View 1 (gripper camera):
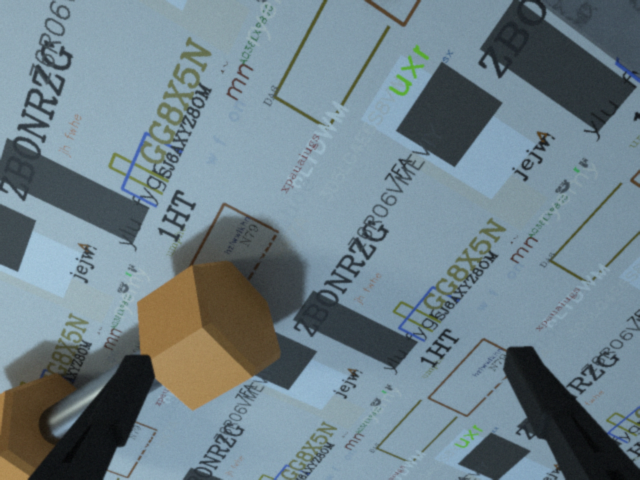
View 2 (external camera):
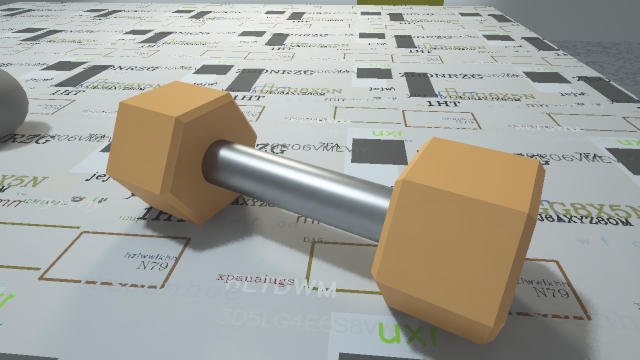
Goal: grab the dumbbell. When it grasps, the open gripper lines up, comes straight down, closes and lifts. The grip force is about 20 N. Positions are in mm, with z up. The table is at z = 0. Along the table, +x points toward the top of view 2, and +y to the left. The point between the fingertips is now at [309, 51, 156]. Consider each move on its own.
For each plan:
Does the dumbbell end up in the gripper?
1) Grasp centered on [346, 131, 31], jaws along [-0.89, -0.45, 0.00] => No.
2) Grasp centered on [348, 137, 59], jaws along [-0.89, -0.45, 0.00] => No.
